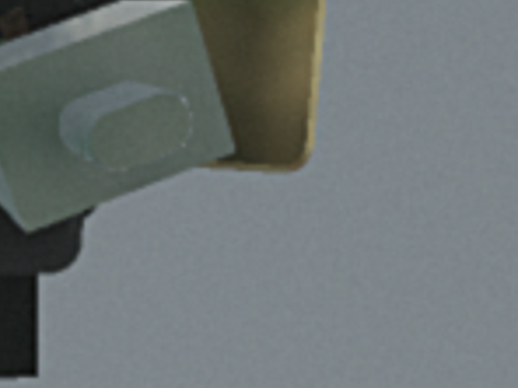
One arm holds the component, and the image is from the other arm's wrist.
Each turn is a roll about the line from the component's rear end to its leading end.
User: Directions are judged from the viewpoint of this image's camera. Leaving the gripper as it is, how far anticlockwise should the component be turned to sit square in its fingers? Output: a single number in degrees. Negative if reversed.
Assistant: -22

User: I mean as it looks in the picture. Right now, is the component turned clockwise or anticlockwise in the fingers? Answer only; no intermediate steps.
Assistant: anticlockwise

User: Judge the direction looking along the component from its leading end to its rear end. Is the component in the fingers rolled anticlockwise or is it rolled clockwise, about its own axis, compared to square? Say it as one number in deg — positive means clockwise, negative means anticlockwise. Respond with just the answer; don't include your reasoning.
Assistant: -22

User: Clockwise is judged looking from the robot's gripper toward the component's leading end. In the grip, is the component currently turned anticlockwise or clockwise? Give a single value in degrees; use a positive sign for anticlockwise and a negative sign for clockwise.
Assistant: -22
